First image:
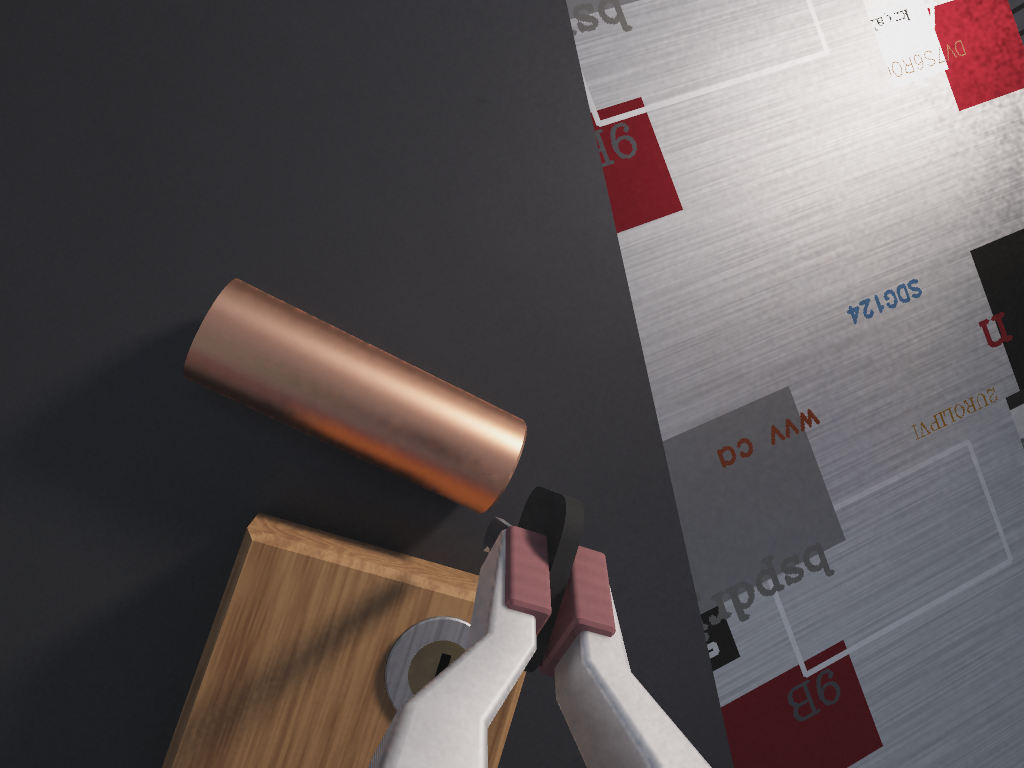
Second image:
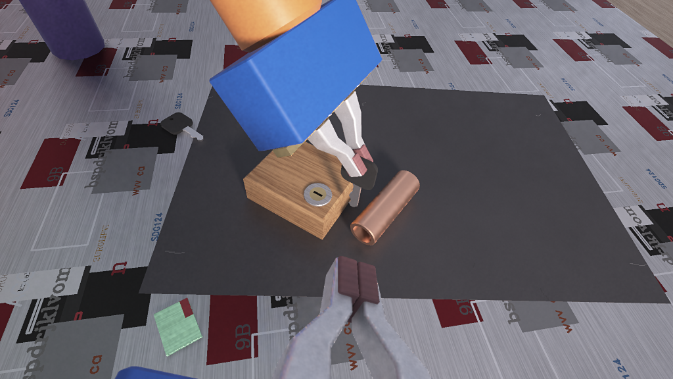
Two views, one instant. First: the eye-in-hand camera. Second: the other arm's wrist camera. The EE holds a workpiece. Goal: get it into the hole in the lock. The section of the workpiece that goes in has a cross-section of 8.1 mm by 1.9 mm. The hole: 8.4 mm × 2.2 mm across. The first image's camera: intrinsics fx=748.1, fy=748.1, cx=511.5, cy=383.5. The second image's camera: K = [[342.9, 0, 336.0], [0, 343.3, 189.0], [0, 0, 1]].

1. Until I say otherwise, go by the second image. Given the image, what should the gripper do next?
Tilt the workpiece's rear end 2.0° towards the camera, pivoting on its tip. Shift the workpiece 29.0 mm left and 13.0 mm away from the camera. Then push it straight in.
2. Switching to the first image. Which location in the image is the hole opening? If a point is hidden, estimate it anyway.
(440, 673)
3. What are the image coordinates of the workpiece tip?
(489, 534)
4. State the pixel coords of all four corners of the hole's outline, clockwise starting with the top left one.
(442, 653), (451, 655), (439, 694), (429, 691)
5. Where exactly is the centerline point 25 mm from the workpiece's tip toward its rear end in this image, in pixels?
(514, 555)
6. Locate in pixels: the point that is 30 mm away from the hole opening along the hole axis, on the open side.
(465, 728)
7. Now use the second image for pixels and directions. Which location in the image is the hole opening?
(317, 193)
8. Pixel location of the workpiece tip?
(352, 205)
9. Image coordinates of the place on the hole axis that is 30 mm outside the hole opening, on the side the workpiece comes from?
(319, 170)
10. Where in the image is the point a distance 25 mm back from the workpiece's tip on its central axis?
(356, 185)
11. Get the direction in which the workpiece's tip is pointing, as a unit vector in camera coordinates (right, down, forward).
[-0.07, 0.64, 0.77]
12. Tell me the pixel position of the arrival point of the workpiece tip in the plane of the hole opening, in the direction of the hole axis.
(351, 210)
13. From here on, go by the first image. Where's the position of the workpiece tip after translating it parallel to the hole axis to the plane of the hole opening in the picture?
(483, 529)
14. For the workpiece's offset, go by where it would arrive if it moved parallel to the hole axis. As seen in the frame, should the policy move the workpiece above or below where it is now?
Below
